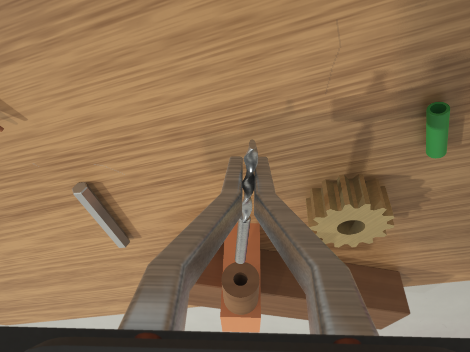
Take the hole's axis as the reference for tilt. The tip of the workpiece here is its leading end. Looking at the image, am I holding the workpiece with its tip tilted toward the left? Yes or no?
Yes
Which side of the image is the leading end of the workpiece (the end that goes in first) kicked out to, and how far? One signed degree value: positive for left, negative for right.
4°
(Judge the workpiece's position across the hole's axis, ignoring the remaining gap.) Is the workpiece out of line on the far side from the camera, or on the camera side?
On the far side from the camera, 0.9 mm.
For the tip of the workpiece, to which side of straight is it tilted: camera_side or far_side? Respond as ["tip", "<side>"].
["tip", "camera_side"]
